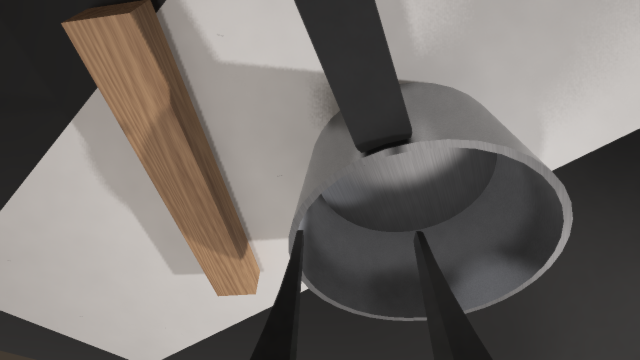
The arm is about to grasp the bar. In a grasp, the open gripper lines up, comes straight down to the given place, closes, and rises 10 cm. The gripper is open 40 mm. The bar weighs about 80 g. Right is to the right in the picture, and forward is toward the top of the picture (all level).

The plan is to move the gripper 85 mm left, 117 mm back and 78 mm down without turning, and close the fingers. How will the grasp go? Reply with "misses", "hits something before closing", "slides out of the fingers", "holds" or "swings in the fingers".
holds

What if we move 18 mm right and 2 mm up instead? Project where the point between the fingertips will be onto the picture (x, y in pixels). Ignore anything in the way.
(410, 240)

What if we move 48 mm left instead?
(225, 232)
